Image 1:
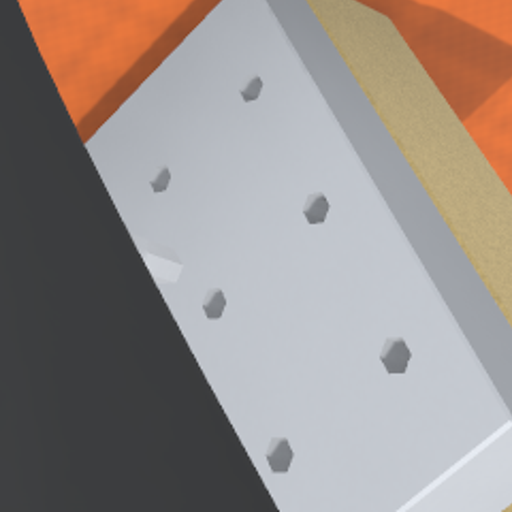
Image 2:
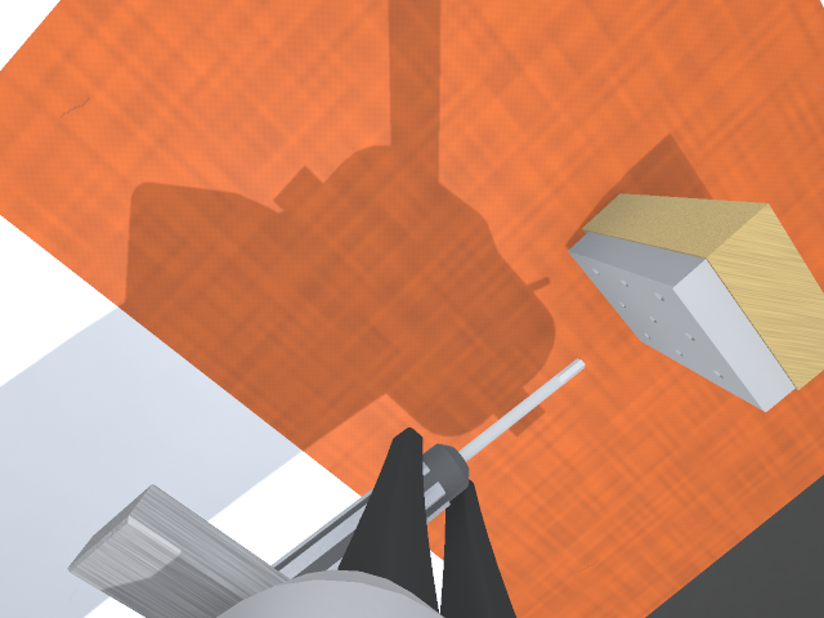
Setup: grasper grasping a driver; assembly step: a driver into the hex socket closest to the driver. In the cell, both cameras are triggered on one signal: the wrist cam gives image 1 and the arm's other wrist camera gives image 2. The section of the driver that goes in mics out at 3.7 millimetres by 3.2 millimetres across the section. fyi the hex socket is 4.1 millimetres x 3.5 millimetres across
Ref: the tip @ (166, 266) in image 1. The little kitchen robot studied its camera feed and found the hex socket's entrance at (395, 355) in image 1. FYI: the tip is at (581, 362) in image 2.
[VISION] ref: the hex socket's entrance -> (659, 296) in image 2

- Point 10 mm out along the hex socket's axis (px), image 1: (332, 333)
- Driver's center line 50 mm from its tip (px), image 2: (461, 456)
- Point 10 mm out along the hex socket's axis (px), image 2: (634, 318)
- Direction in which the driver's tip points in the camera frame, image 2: [0.80, -0.51, 0.30]
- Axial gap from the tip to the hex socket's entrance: 30.8 mm
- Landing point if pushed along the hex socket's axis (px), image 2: (655, 297)
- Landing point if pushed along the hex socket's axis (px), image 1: (370, 337)
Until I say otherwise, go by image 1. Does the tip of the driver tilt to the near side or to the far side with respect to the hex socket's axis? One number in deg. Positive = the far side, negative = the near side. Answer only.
26
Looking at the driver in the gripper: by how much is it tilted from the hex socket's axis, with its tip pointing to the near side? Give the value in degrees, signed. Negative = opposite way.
-26
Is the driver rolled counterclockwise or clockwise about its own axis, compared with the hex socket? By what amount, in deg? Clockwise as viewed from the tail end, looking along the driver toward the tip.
Counterclockwise, 1°
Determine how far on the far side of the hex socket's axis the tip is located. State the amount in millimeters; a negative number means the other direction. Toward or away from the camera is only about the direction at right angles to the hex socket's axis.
3.5
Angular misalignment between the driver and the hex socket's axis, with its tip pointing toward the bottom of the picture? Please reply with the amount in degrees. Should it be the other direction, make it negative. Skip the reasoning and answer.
0
